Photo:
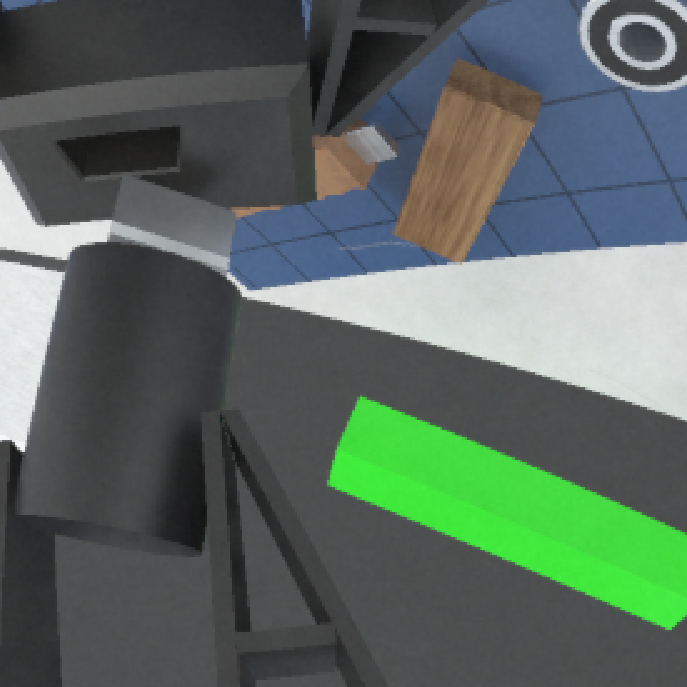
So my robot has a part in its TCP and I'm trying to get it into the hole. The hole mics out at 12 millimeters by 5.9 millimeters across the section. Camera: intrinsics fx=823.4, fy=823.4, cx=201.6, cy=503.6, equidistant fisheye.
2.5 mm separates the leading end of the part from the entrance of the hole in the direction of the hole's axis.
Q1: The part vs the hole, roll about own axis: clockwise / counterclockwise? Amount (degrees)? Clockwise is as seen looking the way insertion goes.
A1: Clockwise, 31°

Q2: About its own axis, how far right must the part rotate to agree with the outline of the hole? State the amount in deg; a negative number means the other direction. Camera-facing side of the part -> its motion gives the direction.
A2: -31

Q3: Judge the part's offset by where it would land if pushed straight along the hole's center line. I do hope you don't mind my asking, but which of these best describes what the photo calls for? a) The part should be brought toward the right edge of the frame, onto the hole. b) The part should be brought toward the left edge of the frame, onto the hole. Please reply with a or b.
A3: b

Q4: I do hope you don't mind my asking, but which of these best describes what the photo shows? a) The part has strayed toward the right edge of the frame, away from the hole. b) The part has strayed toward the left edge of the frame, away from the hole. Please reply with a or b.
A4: a

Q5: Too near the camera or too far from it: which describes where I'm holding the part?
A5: Too far from it.

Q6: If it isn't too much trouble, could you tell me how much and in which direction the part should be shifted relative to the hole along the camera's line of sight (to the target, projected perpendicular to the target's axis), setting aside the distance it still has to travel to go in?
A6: 4.3 mm toward the camera

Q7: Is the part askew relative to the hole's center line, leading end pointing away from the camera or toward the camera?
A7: Toward

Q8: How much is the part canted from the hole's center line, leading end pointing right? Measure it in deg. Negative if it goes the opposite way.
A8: +7

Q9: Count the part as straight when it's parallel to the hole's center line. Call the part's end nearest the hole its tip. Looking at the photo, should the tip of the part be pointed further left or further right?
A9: It should be pointed further left.
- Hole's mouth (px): (123, 155)
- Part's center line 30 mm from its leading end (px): (114, 503)
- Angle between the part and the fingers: 15°
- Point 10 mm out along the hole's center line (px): (116, 239)
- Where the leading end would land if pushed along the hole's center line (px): (172, 186)
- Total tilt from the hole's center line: 10°
